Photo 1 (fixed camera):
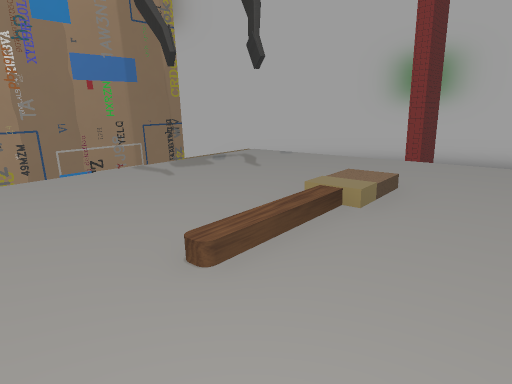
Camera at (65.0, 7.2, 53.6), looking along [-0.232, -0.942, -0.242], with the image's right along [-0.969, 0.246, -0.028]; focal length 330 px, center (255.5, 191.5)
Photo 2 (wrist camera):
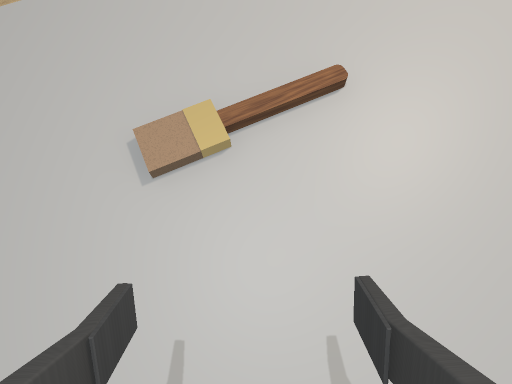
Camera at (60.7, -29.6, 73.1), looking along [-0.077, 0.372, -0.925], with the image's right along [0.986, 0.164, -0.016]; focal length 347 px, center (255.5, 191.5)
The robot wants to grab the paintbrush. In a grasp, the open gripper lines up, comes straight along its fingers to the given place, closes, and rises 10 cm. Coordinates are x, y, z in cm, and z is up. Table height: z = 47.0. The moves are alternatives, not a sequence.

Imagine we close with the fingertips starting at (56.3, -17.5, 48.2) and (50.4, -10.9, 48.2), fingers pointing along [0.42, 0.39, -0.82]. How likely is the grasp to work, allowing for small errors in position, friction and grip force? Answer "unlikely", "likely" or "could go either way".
likely

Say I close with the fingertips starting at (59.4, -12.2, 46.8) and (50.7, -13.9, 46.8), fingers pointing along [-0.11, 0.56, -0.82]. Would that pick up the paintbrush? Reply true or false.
false

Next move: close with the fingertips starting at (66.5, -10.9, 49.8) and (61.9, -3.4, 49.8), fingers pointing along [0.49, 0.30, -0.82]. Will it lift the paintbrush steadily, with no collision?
No

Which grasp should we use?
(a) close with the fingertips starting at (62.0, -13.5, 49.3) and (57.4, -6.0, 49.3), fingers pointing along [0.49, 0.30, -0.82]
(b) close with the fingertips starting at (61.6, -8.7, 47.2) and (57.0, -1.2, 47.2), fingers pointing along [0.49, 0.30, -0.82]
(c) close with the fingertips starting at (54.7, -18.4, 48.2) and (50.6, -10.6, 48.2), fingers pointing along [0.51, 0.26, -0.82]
(c)

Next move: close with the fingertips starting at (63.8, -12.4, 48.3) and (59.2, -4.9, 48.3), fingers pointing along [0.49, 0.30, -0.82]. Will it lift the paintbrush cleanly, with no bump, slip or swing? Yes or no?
Yes

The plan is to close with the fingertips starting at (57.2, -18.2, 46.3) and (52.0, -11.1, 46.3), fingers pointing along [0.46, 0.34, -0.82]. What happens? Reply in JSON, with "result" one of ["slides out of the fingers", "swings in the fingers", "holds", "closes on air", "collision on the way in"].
{"result": "collision on the way in"}
